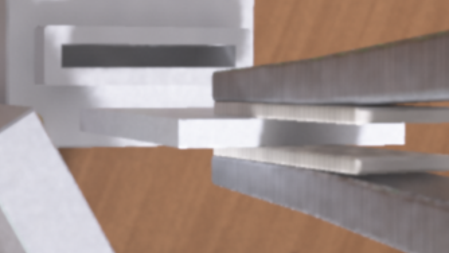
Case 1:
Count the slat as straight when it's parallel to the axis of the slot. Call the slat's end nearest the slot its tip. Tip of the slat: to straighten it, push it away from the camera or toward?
Toward
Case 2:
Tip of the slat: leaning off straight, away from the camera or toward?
Away
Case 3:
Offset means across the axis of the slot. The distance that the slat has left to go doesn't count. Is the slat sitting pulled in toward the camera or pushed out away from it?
Pulled in toward the camera, 0.6 mm.
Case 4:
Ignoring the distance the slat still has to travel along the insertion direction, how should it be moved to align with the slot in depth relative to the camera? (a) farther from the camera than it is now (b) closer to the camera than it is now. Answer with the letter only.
a
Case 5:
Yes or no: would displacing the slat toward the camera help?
No
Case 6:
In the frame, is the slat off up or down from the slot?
down
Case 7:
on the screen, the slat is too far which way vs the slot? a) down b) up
a
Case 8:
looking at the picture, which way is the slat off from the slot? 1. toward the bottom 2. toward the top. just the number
1
